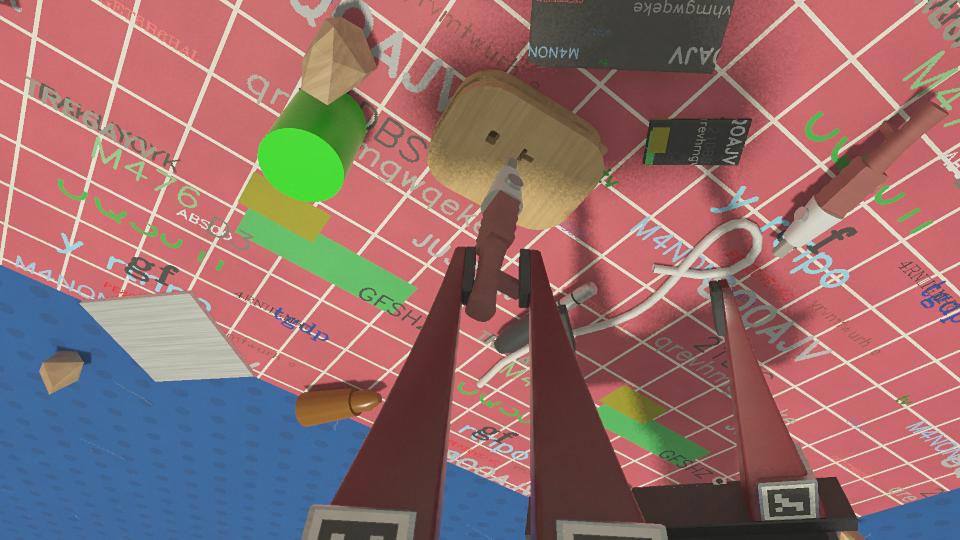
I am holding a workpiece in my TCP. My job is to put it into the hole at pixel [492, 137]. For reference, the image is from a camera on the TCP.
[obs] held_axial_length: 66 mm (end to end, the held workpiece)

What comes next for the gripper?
Tilt the workpiece's rear end 3° right, pivoting on its tip. Shift the workpiece 0.0067 m left and 0.0013 m closer to the camera. Then slide it straight in.
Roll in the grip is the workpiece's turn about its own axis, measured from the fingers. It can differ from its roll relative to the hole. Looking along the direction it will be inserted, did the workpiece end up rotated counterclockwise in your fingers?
No
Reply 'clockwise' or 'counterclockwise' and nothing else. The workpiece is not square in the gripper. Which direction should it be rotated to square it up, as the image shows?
counterclockwise
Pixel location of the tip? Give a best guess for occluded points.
(510,163)
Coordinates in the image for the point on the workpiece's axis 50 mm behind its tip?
(489,266)
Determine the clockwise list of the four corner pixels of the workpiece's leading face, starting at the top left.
(510,156), (518,160), (511,170), (502,166)
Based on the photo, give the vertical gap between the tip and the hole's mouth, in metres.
0.0120 m
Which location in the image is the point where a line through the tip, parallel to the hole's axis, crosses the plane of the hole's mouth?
(512,143)
